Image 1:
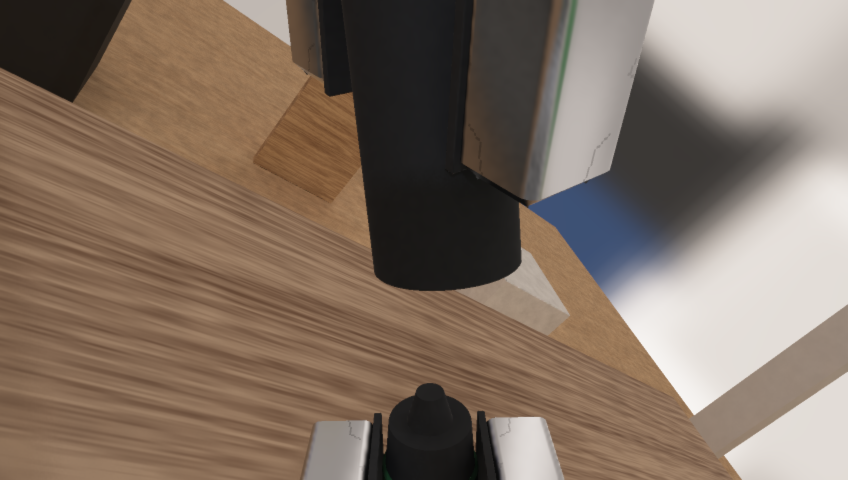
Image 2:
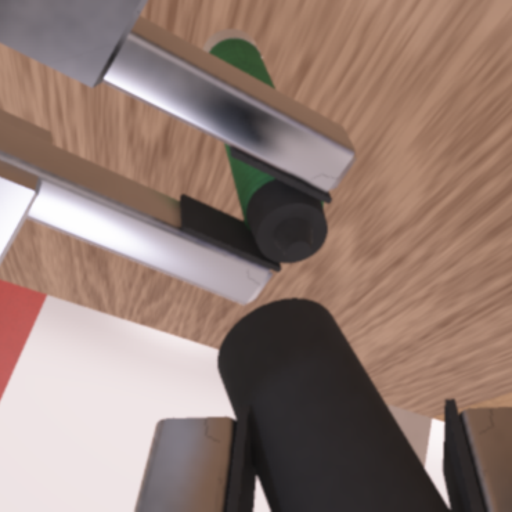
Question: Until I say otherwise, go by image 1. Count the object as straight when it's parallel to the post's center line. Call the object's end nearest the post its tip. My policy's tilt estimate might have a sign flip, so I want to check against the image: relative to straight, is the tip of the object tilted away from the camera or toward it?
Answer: The tip is tilted toward the camera.
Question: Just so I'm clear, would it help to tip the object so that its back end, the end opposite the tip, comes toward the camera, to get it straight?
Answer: Yes
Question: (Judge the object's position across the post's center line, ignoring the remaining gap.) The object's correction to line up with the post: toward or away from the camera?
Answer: Away
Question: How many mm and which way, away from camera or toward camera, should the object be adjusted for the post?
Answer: 9.1 mm away from the camera.
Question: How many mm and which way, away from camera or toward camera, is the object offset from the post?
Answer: 9.1 mm toward the camera.
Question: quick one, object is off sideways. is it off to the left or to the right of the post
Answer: to the right
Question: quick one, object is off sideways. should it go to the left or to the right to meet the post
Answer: to the left
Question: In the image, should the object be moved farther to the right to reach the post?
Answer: No
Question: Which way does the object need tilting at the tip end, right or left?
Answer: Left
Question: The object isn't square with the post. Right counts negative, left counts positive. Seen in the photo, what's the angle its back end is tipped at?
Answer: 5°
